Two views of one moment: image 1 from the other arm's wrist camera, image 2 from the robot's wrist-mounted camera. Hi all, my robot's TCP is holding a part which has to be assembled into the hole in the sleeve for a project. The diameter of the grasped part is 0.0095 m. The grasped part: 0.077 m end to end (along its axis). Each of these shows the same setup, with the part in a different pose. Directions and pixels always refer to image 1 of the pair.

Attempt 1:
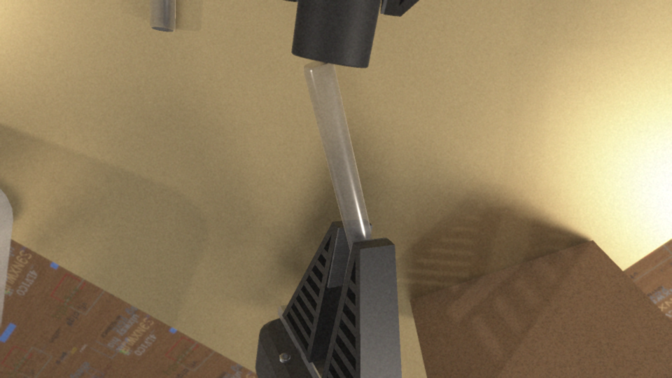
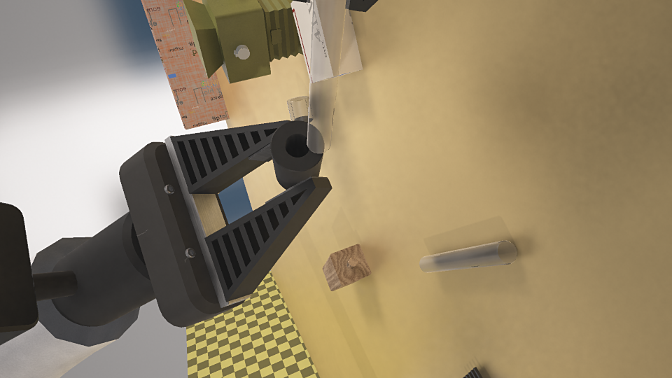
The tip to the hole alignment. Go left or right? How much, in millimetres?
3 mm right
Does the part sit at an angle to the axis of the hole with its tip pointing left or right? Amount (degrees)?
23 deg left
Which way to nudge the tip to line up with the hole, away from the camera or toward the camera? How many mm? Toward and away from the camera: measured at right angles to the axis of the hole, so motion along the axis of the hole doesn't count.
8 mm toward
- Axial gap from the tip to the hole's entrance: 2 mm

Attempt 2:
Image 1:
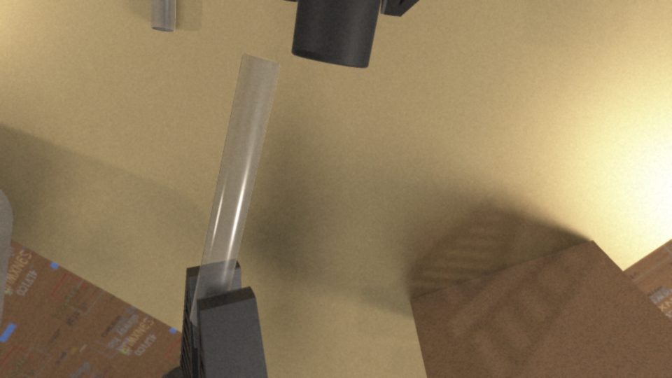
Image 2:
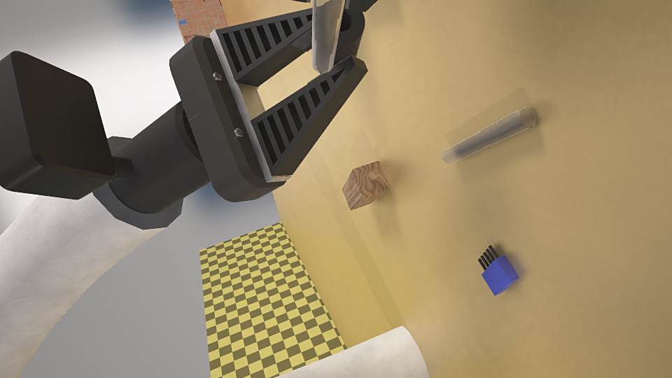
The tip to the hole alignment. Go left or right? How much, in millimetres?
18 mm right
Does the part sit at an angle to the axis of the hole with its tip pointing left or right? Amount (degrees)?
6 deg right
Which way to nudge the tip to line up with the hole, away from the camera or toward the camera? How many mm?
14 mm away
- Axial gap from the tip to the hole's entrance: 1 mm

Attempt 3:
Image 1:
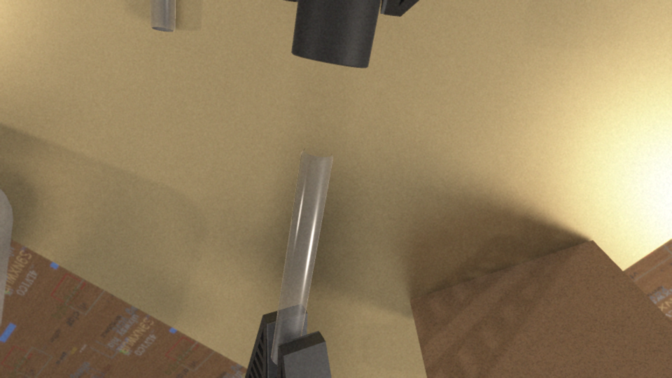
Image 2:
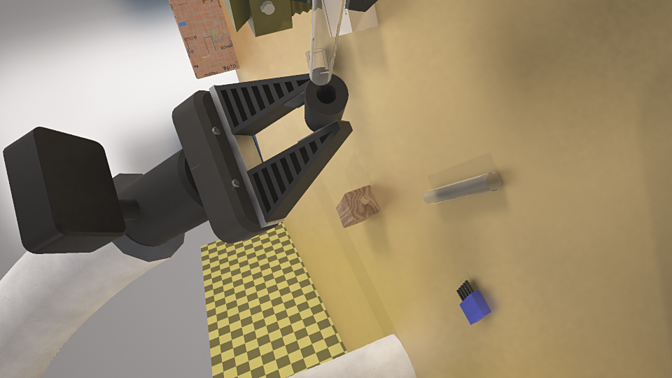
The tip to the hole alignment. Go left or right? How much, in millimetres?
1 mm left
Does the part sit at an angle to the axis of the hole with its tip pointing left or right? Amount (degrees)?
0 deg
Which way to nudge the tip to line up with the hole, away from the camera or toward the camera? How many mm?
4 mm away
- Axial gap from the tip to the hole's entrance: 26 mm

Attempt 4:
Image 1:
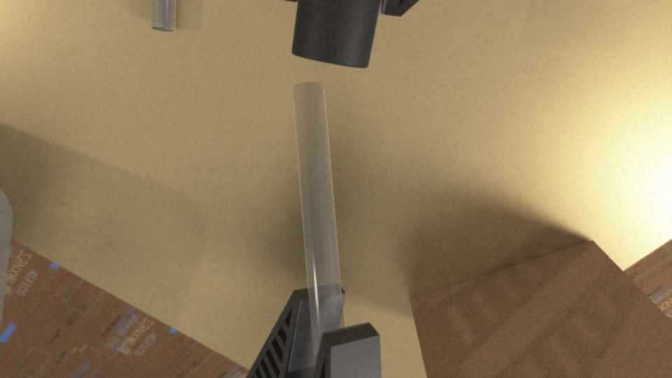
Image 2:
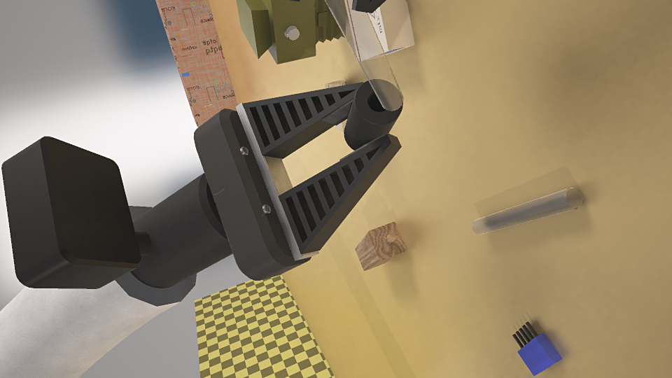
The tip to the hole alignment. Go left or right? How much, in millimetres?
5 mm right
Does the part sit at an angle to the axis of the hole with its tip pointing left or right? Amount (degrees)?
13 deg left
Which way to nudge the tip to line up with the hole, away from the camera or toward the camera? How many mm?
3 mm toward
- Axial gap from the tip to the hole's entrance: 8 mm

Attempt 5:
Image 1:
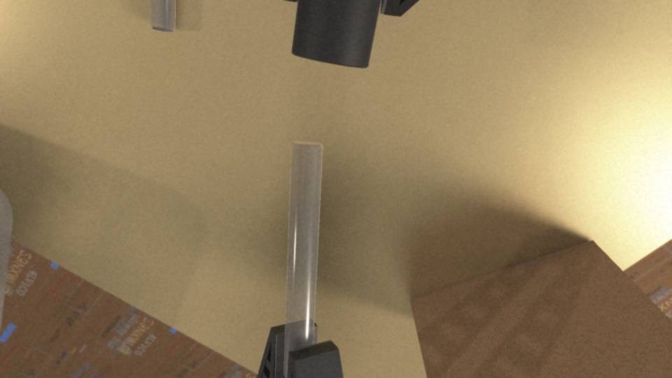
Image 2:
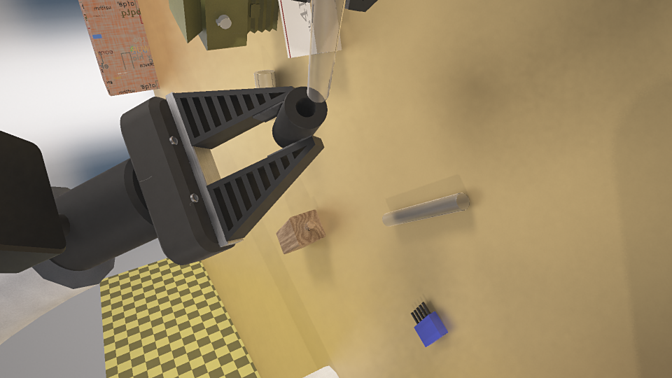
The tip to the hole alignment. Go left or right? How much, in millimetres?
3 mm right
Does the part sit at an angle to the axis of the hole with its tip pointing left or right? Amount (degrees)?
6 deg left
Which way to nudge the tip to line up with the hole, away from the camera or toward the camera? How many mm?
1 mm away
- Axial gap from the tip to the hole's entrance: 24 mm

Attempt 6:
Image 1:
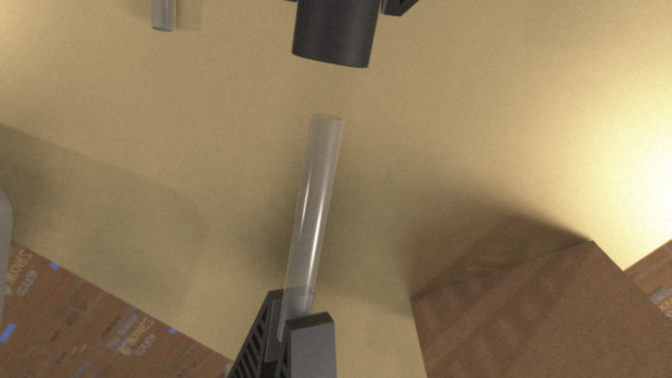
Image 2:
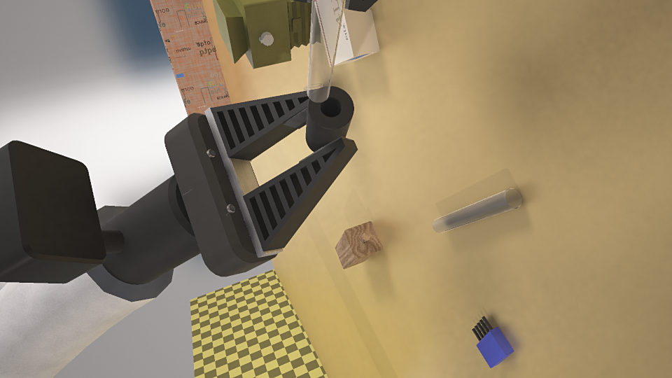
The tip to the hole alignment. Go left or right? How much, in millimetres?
2 mm left
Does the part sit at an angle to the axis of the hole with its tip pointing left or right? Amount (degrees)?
0 deg
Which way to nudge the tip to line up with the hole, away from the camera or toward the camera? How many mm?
6 mm away
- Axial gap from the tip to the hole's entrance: 14 mm
